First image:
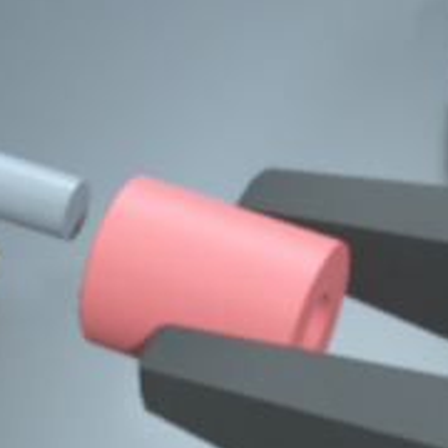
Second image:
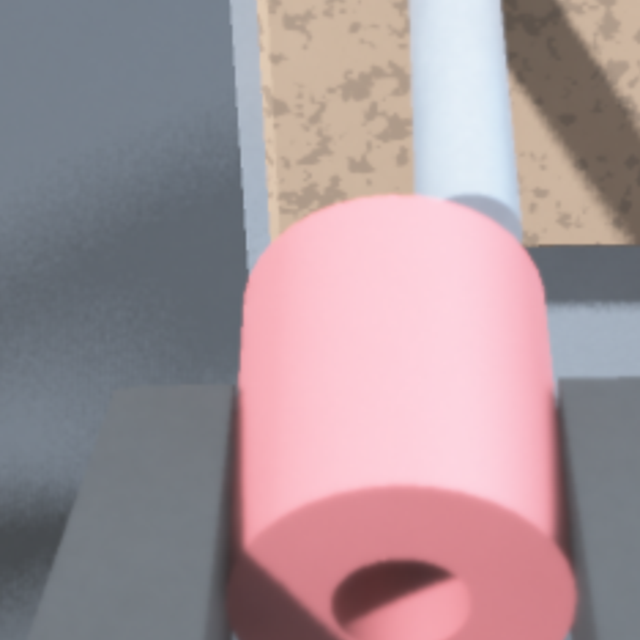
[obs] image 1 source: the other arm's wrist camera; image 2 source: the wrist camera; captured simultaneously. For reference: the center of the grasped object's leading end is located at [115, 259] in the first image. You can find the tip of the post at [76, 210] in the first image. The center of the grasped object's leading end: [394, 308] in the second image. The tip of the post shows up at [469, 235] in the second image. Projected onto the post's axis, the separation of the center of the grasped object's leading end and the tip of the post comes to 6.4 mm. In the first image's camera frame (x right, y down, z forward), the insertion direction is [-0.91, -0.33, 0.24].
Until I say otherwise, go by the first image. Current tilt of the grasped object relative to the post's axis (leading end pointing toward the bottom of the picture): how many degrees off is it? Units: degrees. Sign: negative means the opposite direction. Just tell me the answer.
-1
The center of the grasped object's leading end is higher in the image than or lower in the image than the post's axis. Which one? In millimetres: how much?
Lower, 3 mm
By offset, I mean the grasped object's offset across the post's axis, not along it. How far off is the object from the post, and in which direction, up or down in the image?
3 mm down
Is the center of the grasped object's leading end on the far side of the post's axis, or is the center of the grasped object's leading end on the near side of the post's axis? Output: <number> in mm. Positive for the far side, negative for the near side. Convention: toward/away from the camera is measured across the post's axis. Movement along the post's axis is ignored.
-3
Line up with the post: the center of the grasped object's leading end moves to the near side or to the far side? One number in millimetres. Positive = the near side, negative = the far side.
-3
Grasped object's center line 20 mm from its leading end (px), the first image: [302, 323]
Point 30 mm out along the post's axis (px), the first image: [354, 299]
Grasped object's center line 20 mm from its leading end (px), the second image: [400, 583]
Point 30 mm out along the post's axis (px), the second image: [494, 629]
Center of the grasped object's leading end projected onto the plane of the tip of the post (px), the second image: [392, 237]
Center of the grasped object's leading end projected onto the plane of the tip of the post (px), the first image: [56, 240]
